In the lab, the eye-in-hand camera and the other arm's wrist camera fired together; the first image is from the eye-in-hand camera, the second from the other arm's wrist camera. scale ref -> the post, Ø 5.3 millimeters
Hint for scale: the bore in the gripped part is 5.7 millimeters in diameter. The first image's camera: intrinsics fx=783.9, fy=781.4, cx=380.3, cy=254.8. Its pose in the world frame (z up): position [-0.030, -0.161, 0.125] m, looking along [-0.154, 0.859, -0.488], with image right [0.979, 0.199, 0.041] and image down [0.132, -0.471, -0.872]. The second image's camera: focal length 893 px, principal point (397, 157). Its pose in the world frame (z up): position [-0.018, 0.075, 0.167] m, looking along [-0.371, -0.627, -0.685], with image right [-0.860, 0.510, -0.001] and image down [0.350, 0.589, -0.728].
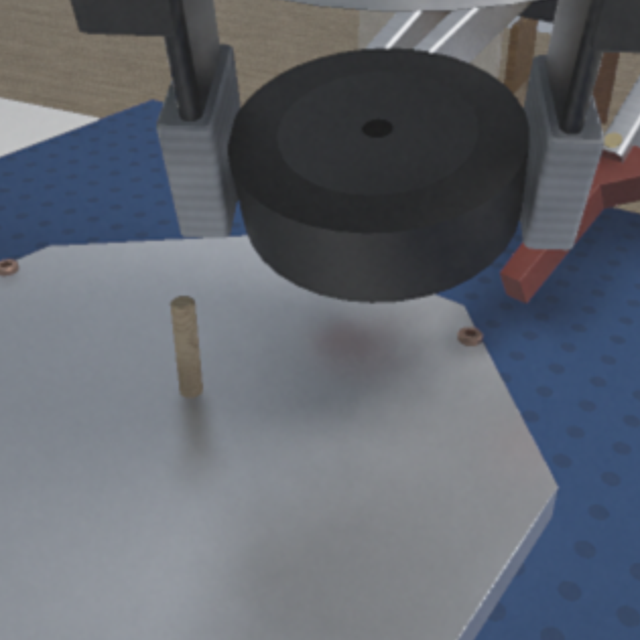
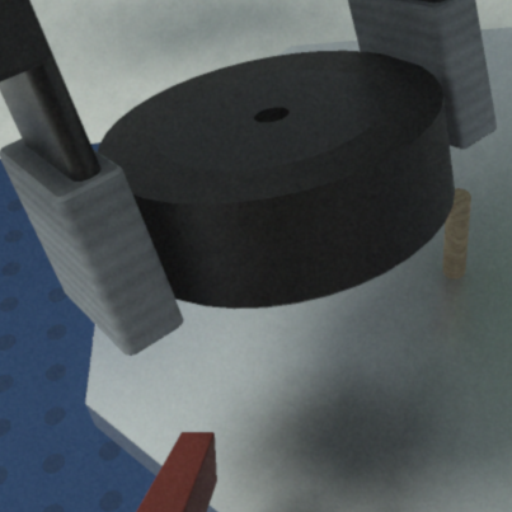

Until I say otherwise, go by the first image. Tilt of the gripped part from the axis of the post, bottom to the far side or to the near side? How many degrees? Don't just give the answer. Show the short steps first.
If it were straight, the gripped part would be seen about 65° from end-on
It's seen about 48° from end-on
Its back end leans 65 - 48 = 17° to the near side, so its bottom points to the far side
=> 17 degrees to the far side
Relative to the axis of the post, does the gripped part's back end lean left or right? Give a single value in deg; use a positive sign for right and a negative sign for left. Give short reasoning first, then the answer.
Bottom at (381, 200)
10 mm back along its center line: (379, 161)
If it were straight, that would be at (384, 153)
The difference has a component of 6.3 px left
At about 5.21 px/mm, that's 6.3 / 5.21 = 1.2 mm
Its back end leans asin(1.2 / 10) = 7° that way, so its bottom points right
=> -7
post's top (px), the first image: (182, 300)
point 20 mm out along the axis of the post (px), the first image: (174, 216)
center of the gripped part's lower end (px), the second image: (292, 211)
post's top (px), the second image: (458, 195)
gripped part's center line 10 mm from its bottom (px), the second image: (281, 158)
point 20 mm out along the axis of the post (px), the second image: (463, 123)
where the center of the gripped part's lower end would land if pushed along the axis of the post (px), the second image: (303, 303)
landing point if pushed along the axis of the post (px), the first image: (377, 306)
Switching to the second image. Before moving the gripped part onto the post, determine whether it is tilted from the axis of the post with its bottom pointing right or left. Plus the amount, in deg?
7 degrees right
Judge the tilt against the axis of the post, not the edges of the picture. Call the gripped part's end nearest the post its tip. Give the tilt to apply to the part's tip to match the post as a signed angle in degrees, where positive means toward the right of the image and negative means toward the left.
-7°
